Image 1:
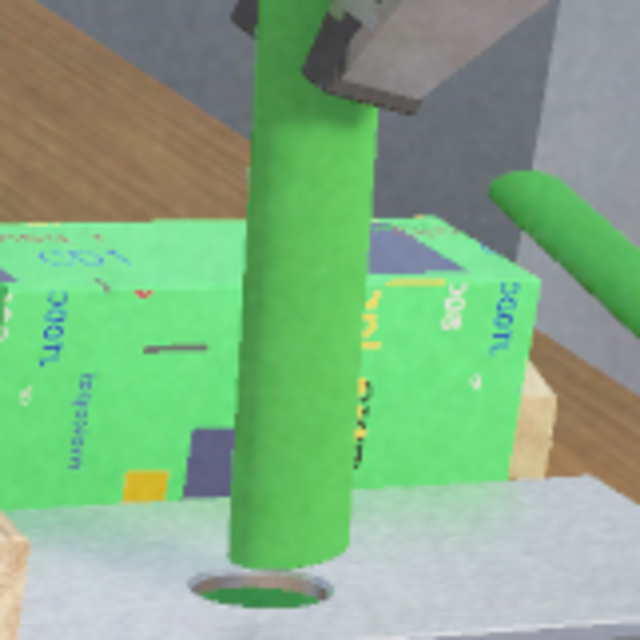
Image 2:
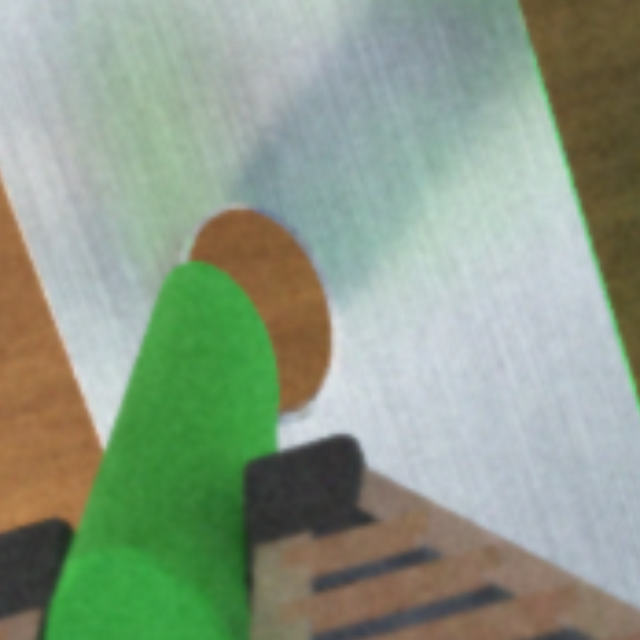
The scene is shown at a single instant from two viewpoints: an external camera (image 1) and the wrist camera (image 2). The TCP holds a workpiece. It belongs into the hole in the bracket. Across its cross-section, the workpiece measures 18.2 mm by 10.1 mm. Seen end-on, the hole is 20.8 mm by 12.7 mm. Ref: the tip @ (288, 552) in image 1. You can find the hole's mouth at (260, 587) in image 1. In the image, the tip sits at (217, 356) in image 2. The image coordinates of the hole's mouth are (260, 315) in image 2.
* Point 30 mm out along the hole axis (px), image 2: (281, 416)

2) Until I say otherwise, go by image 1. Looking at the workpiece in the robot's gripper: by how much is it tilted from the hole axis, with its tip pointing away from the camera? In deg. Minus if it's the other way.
6

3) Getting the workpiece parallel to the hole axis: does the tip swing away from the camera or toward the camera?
Toward
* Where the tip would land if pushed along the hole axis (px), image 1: (280, 600)
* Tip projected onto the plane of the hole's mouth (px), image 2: (213, 334)

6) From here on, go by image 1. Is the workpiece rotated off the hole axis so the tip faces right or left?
Right

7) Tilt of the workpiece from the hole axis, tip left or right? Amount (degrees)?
Right, 5°

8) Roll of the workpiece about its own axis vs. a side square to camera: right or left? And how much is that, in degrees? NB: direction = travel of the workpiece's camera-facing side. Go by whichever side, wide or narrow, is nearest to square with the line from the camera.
Right, 33°
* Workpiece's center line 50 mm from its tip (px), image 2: (194, 491)
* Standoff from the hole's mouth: 7.1 mm

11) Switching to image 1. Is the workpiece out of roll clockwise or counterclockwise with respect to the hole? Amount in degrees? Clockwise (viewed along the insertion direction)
0°

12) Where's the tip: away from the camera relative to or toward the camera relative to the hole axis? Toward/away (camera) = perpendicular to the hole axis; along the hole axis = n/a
Toward
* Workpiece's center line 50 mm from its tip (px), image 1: (309, 213)

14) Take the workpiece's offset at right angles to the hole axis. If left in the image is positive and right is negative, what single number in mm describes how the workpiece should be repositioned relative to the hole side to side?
+2.9 mm

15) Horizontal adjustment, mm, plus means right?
-2.9 mm

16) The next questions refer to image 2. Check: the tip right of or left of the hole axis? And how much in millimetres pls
Left, 4.6 mm

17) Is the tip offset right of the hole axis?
No

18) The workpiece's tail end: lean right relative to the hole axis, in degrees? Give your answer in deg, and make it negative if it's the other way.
-3
